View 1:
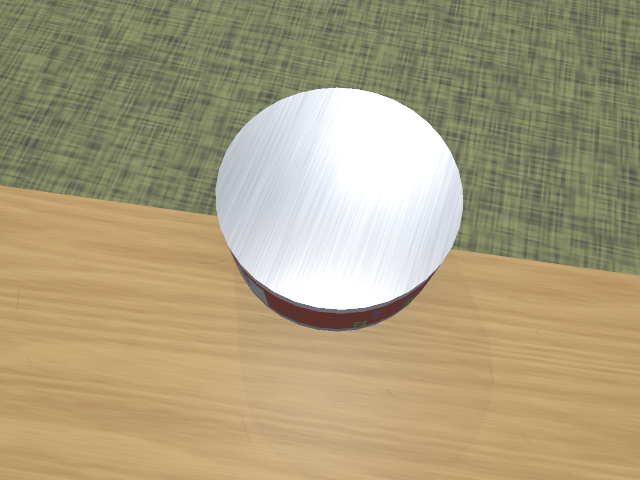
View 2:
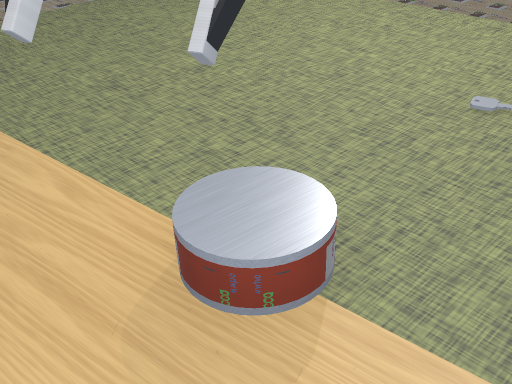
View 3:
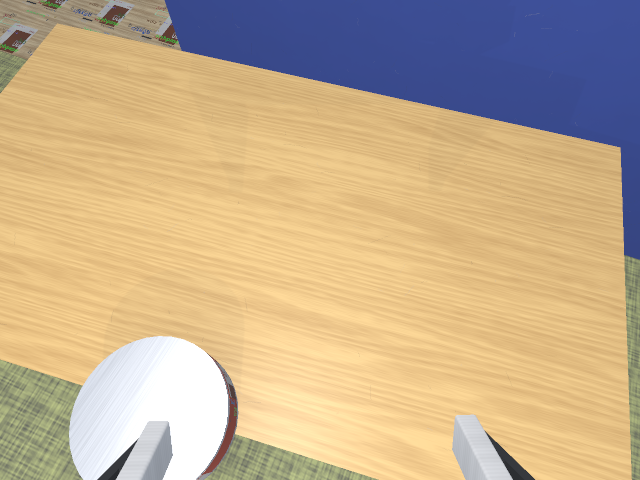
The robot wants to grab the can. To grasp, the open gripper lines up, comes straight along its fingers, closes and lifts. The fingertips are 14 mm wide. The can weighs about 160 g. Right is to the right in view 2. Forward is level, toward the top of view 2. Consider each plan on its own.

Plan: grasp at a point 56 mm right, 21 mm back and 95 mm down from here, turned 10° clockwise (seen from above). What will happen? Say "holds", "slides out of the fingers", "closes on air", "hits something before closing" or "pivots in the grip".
hits something before closing

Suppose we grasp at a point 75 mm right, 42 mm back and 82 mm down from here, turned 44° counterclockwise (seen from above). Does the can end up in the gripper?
Yes.

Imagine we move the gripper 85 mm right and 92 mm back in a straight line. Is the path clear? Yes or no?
Yes

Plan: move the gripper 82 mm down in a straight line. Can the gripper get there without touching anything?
No

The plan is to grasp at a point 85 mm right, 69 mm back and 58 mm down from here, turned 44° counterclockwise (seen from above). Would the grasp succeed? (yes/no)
no

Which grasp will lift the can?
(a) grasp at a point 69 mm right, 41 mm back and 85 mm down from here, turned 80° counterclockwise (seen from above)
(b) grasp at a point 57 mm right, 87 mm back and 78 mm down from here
(a)

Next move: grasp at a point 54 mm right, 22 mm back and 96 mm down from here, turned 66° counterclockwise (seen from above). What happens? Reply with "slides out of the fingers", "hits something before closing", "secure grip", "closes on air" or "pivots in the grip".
slides out of the fingers

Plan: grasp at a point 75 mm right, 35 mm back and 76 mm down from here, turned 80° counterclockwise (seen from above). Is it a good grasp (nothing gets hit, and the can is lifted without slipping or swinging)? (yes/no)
yes

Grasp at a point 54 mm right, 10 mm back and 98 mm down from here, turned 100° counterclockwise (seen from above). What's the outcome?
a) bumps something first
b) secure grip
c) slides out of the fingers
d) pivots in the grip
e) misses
a

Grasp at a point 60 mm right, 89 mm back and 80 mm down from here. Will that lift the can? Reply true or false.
false

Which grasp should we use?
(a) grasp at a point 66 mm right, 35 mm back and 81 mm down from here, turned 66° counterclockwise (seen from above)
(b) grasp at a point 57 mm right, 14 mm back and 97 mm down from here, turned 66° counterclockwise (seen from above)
(a)

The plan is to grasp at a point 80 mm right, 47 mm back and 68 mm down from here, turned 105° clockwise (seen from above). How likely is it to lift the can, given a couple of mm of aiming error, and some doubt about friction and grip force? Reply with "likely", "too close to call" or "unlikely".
too close to call
